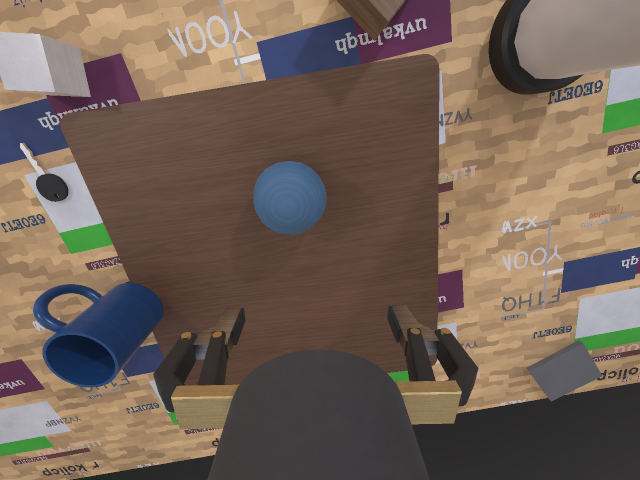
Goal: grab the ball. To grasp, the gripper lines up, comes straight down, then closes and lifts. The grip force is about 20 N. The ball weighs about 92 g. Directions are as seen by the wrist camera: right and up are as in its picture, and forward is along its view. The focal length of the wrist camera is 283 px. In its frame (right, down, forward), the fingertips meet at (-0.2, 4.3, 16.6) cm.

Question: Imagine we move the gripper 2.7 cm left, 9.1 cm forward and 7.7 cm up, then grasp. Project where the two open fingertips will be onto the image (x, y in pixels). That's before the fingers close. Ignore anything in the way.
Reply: (241, 203) and (334, 202)

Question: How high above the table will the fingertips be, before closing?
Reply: 3.7 cm

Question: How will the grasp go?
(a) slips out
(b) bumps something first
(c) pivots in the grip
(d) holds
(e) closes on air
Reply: d
